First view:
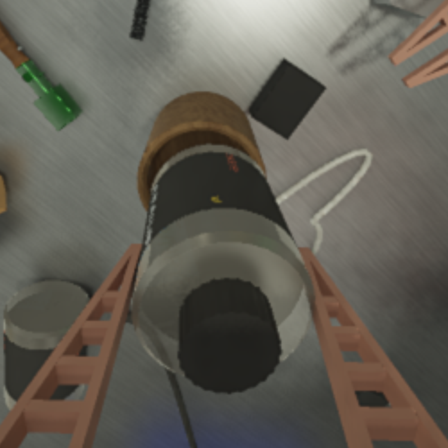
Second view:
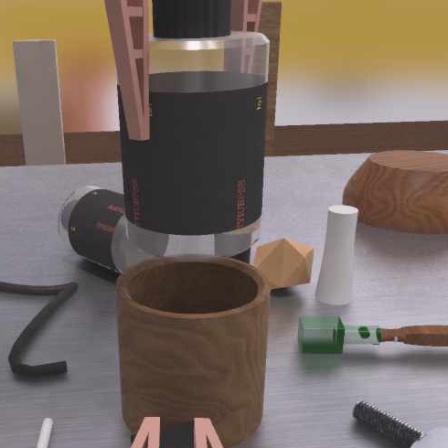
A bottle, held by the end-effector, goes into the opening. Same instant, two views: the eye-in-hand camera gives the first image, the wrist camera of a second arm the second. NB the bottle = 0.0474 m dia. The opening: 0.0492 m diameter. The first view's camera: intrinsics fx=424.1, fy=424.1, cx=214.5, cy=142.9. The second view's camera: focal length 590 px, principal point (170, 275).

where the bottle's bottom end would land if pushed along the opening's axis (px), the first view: (209, 178)

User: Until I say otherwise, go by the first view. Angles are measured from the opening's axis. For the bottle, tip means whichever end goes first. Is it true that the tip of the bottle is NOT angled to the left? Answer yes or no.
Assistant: no
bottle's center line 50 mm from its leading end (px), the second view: (192, 90)
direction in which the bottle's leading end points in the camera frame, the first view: [-0.07, -0.33, 0.94]

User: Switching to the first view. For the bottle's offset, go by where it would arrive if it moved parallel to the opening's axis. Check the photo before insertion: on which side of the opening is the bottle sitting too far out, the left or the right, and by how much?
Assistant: The right, 3.4 mm

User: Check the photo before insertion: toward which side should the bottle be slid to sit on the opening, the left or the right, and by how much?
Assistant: The left, 3.4 mm
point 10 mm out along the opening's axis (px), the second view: (192, 256)
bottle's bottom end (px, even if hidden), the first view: (210, 198)
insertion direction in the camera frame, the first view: [-0.03, -0.34, 0.94]
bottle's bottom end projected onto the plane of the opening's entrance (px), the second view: (193, 286)

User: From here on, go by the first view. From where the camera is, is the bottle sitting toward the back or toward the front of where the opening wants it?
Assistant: front
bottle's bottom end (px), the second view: (193, 236)
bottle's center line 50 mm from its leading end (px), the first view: (220, 276)
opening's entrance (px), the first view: (202, 183)
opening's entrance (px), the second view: (192, 281)

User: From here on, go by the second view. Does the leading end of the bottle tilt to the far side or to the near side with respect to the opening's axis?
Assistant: far side

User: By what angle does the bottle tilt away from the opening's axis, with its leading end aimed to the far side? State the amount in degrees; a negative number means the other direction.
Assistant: 2.5
